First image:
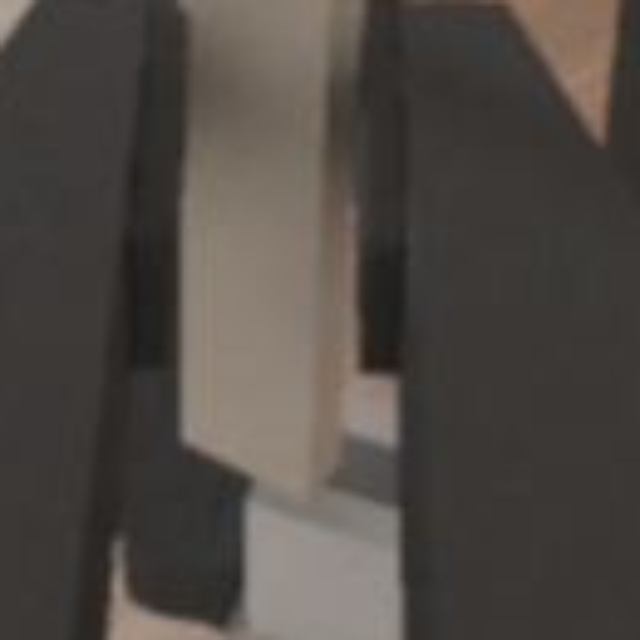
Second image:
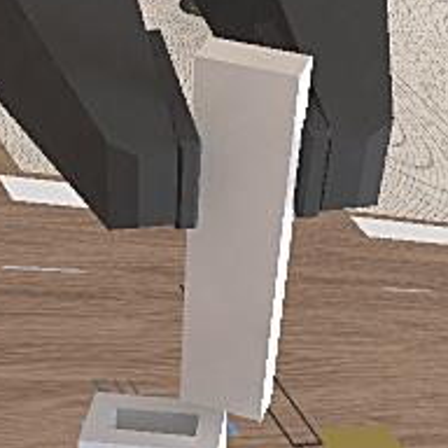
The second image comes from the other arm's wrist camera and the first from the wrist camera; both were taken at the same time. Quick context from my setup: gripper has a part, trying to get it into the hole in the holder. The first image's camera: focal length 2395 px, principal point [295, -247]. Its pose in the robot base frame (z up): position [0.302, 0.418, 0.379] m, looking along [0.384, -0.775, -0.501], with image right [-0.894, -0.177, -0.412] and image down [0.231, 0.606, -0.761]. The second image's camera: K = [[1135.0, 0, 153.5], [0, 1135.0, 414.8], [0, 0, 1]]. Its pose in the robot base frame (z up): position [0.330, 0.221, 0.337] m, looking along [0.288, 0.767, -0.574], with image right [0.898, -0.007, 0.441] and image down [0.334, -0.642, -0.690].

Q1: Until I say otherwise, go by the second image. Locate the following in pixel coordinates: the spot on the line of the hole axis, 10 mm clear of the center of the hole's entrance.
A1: [154, 348]
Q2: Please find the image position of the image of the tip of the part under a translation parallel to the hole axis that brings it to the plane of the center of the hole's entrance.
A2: [224, 415]
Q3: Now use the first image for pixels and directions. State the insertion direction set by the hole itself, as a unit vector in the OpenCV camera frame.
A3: [-0.01, 0.73, 0.68]
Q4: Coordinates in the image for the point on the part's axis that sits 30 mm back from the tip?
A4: [268, 109]
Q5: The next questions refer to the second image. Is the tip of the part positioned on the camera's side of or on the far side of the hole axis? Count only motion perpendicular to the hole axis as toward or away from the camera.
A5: far side
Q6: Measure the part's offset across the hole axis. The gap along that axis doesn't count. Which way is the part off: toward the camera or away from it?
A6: Away from the camera, 1.5 mm.
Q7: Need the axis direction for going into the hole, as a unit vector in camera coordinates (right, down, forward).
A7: [0.00, 0.82, 0.57]
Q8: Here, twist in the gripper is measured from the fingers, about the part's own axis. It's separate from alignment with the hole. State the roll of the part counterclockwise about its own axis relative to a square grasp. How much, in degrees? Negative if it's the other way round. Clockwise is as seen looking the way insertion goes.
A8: -31
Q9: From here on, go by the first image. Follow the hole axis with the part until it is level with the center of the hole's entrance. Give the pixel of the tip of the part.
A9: [260, 470]
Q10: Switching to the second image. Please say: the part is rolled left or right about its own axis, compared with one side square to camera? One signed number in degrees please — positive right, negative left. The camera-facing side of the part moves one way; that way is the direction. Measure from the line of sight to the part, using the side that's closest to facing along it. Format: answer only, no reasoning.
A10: -15
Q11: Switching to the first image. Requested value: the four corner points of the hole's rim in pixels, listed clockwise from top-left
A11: [324, 424], [468, 471], [449, 527], [302, 478]
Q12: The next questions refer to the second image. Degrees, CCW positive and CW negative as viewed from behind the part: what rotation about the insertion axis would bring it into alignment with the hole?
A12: 12°
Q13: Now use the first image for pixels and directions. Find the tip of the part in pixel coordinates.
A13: [260, 451]
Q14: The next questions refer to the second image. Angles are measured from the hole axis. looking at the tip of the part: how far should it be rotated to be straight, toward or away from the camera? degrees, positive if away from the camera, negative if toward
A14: -10°
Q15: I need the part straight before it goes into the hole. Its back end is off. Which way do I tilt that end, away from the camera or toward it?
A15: Away from the camera.
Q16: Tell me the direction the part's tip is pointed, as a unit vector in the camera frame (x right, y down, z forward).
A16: [-0.01, 0.71, 0.71]
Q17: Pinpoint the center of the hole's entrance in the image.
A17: [154, 421]
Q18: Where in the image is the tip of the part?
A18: [225, 399]
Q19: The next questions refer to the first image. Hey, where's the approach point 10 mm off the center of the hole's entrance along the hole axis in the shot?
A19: [391, 392]
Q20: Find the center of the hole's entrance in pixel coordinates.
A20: [385, 474]
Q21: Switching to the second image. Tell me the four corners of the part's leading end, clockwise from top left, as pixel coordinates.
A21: [191, 377], [270, 399], [260, 421], [179, 399]
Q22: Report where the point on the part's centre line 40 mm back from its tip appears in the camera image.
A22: [251, 85]
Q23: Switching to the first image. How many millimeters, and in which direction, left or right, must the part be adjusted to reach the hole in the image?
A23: 8.4 mm, right
